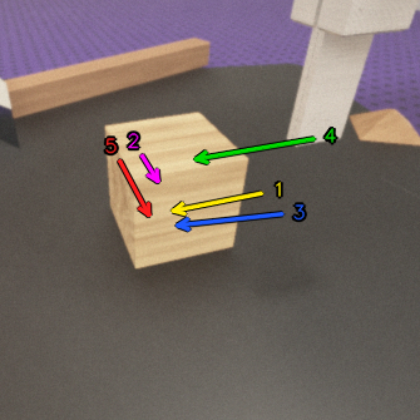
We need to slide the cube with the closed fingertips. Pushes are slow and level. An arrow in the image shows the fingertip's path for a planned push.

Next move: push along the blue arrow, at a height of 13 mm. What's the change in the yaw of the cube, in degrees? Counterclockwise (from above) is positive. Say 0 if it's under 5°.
-38
